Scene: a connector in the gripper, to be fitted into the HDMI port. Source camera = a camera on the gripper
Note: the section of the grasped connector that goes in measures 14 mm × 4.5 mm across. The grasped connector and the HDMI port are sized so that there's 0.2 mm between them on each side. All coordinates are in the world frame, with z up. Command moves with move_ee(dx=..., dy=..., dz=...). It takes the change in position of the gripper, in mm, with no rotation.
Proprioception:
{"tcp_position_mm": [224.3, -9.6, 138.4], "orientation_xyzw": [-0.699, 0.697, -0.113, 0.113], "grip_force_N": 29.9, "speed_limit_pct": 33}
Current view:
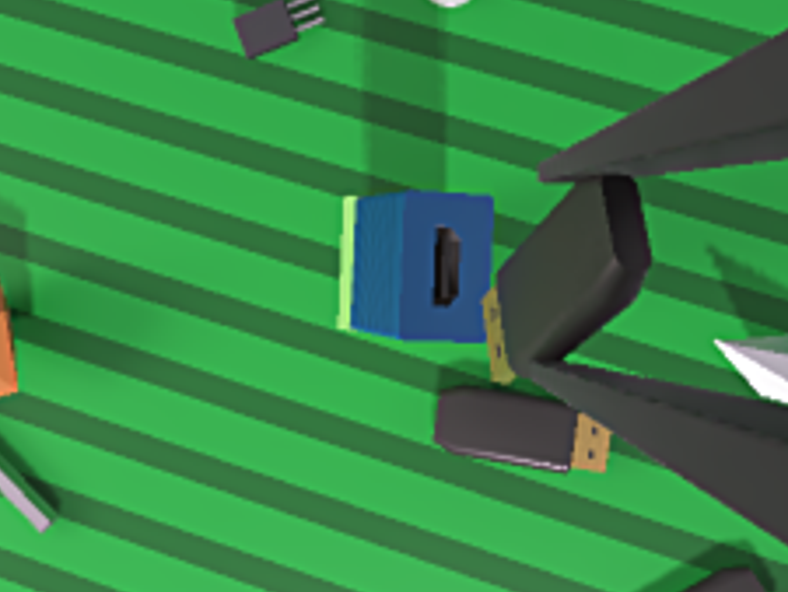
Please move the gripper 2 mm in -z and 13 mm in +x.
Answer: move_ee(dx=13.0, dy=0.0, dz=-2.0)
